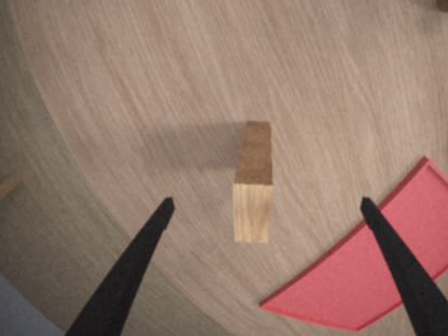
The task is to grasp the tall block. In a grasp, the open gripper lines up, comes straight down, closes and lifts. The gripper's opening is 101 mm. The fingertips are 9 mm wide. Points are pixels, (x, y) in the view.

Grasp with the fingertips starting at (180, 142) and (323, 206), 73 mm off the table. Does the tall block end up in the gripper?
Yes
